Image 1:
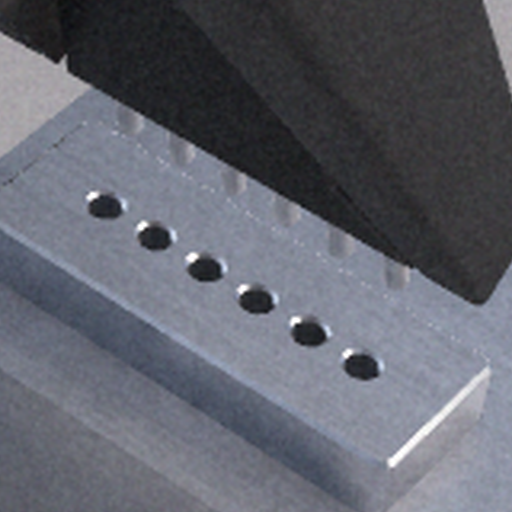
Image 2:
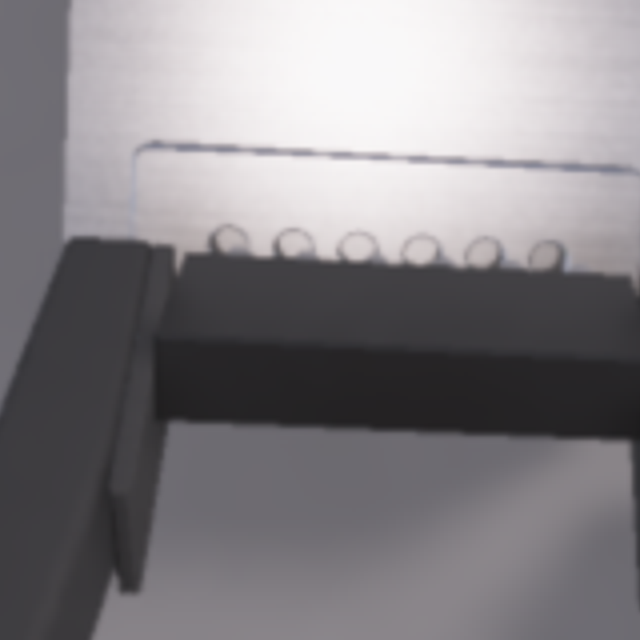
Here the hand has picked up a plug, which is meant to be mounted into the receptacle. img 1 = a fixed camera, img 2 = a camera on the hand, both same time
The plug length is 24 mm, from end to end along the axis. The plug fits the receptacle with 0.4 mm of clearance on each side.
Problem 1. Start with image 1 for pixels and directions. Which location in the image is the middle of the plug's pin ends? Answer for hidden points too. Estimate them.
(260, 200)
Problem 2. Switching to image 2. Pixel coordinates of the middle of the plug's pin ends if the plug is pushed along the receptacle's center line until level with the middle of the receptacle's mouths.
(407, 254)
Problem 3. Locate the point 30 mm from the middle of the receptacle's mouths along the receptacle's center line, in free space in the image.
(396, 297)
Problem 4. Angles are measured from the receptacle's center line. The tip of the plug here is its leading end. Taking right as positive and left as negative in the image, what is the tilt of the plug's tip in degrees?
2°
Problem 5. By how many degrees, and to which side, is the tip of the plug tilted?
2° to the right
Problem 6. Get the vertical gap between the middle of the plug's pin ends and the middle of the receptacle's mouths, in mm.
10.0
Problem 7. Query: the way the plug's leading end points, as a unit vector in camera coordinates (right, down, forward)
[-0.08, -0.34, 0.94]
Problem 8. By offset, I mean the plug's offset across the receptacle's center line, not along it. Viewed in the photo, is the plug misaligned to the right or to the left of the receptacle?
Right
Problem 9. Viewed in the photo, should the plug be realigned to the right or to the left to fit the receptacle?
Left
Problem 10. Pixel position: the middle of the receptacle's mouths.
(390, 253)
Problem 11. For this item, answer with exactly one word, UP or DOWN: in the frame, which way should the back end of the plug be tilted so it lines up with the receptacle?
UP
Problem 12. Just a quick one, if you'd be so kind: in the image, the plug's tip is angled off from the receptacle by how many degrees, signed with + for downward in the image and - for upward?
-14°
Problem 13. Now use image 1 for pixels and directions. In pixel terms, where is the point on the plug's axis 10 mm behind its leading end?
(254, 121)
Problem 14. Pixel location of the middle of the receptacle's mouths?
(231, 282)
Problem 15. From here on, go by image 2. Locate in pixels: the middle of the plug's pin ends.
(410, 267)
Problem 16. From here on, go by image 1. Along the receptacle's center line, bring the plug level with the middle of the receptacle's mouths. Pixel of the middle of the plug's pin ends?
(244, 291)
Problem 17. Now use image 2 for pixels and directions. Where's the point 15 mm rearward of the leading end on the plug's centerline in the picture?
(406, 340)
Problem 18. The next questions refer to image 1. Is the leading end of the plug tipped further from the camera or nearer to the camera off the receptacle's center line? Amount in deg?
11° further
